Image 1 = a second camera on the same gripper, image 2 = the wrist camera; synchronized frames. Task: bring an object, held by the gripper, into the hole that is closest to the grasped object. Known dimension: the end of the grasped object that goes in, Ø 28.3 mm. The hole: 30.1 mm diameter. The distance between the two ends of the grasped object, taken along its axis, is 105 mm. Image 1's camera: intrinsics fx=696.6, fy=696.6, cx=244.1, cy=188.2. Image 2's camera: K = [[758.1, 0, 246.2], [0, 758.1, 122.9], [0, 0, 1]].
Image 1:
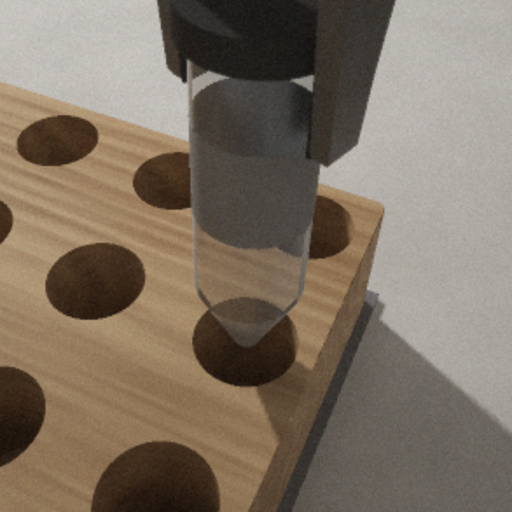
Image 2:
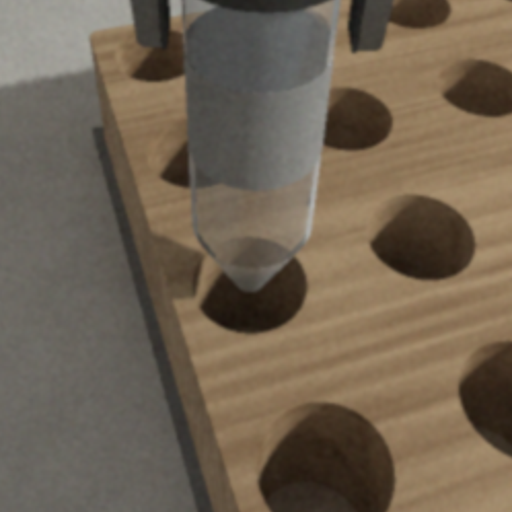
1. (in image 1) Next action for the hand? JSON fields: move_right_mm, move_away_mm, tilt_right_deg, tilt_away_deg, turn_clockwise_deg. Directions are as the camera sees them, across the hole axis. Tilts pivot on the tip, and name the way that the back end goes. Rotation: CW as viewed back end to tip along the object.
{"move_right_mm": -0.3, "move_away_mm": -0.1, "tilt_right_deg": 0, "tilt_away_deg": 0, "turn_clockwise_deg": 0}
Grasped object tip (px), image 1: (246, 336)
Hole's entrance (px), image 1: (245, 339)
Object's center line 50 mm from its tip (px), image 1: (252, 209)
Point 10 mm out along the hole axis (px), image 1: (246, 318)
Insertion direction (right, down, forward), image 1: [-0.02, 0.73, 0.68]
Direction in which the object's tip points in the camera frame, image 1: [-0.03, 0.74, 0.68]
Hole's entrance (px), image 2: (249, 282)
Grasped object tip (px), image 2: (249, 280)
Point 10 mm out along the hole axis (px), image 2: (250, 259)
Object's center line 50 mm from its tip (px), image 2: (254, 145)
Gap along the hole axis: 1 mm
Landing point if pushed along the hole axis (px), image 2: (249, 283)
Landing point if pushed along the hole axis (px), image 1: (246, 339)

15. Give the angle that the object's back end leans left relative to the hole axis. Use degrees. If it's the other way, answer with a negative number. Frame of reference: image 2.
0

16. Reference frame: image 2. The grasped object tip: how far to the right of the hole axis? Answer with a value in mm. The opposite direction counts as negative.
0
